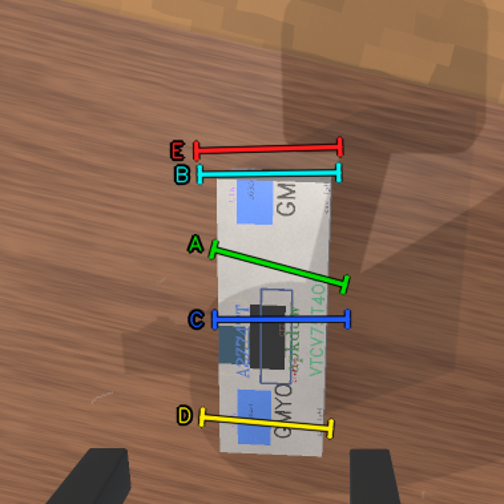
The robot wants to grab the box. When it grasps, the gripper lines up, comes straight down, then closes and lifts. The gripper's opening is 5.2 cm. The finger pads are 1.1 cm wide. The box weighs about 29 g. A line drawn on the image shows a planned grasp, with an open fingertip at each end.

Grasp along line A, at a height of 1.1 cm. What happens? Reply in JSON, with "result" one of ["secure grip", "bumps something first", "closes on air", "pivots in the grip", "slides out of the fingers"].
{"result": "secure grip"}
